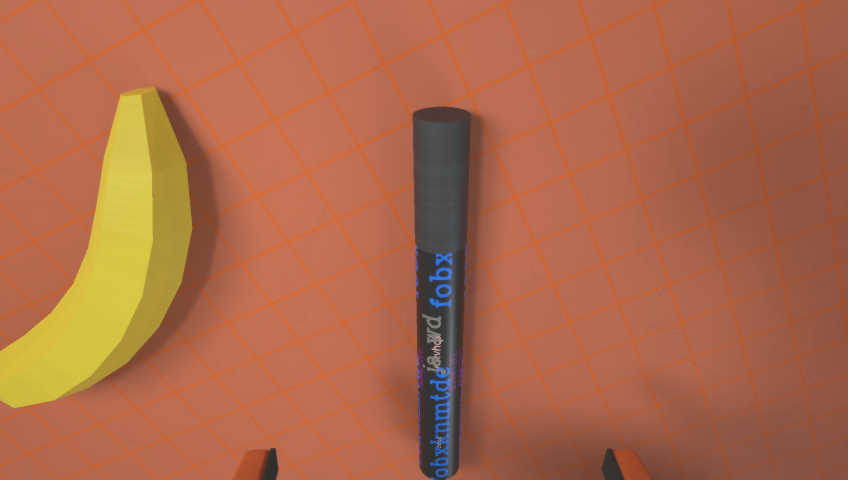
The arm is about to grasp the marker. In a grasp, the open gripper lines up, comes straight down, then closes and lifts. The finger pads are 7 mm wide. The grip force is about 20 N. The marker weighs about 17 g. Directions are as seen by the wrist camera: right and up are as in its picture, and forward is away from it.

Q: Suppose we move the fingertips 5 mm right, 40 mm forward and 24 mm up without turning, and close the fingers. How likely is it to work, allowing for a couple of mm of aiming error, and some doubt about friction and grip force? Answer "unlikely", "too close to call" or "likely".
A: unlikely

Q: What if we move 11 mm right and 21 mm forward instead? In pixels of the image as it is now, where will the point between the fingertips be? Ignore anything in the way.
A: [479, 428]

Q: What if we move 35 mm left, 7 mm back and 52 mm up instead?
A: [289, 245]

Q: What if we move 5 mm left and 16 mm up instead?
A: [421, 394]

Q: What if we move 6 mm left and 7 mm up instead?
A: [418, 430]

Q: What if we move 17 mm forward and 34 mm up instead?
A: [440, 309]

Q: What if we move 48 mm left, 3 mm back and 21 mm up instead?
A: [238, 374]

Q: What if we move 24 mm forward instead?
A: [439, 425]
